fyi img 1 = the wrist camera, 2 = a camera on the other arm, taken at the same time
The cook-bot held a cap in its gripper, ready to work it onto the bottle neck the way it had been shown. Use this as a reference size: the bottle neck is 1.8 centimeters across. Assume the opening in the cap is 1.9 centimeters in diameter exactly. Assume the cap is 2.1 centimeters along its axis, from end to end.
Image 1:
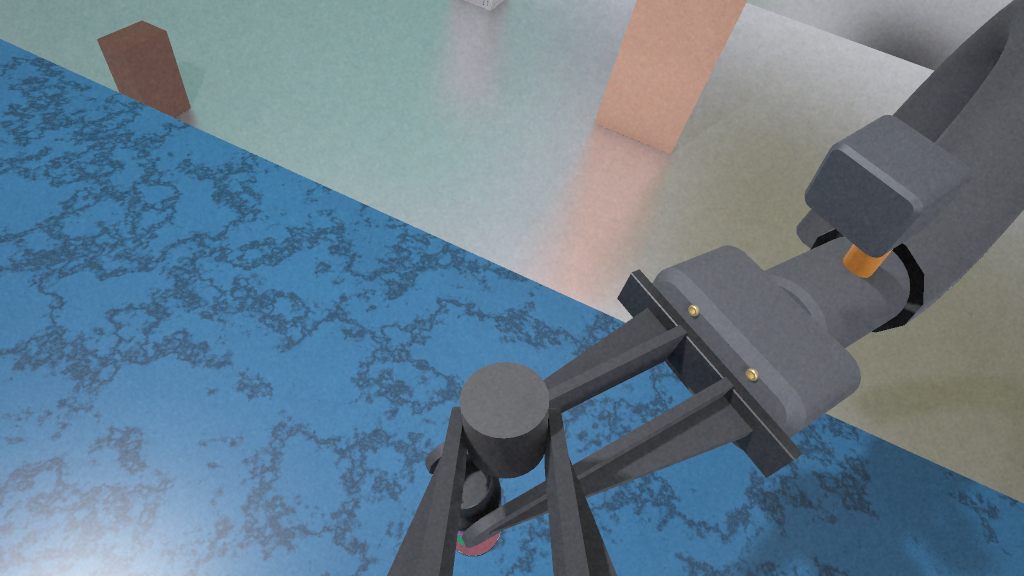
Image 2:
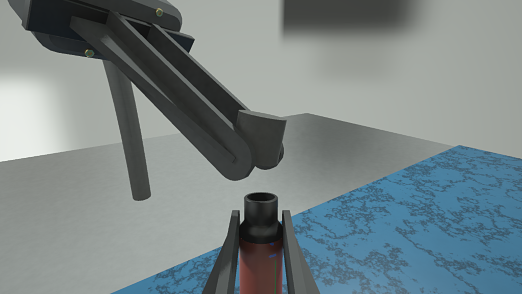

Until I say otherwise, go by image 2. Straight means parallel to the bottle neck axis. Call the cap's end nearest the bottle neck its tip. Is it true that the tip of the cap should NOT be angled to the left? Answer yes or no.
yes
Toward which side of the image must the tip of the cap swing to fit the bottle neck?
Right
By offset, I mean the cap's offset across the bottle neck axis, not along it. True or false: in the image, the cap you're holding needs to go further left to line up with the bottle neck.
False
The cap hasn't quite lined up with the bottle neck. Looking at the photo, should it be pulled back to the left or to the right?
It should be pulled back to the right.
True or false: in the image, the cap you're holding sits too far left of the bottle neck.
True
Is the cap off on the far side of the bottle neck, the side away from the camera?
No
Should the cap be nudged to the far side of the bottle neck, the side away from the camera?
Yes
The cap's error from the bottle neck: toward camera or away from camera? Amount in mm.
Toward camera, 13.6 mm.
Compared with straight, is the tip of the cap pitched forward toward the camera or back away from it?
The tip is pitched back away from the camera.
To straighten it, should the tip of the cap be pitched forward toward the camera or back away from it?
The tip should be pitched forward toward the camera.
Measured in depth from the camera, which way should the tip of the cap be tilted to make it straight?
Toward the camera
